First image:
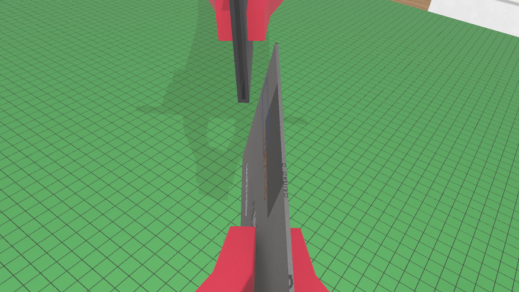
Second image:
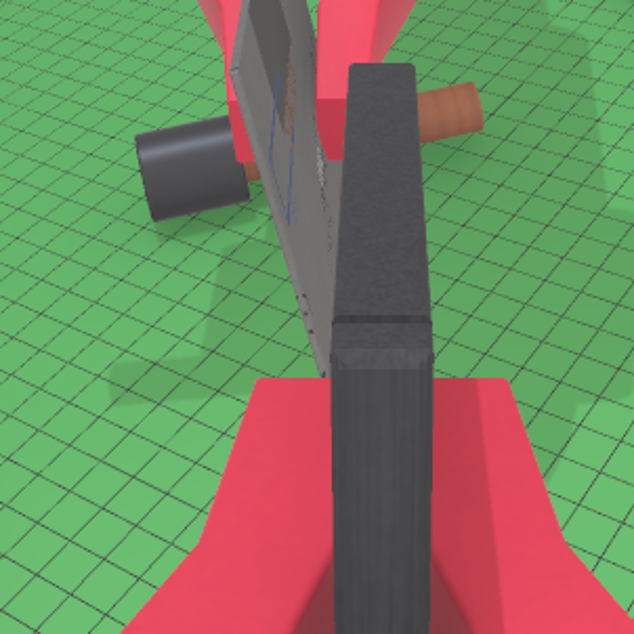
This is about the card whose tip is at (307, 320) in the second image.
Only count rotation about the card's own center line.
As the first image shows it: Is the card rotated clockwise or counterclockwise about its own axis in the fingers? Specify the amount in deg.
12° clockwise

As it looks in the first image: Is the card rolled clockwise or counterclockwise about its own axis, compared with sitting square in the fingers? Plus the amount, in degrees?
12° clockwise

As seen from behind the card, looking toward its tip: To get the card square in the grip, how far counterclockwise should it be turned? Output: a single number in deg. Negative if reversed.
12
